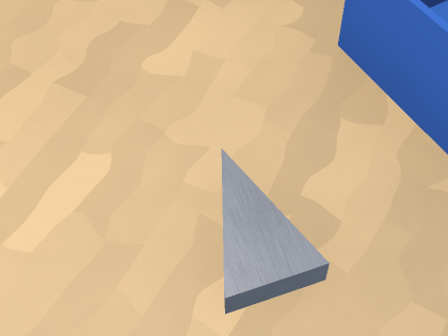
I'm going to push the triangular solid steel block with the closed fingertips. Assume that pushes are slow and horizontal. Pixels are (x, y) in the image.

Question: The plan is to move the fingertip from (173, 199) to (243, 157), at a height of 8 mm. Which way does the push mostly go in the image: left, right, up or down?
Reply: right

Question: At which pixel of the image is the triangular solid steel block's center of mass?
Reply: (256, 240)

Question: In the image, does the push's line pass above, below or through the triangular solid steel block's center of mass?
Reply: Above it

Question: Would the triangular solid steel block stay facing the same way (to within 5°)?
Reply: No.
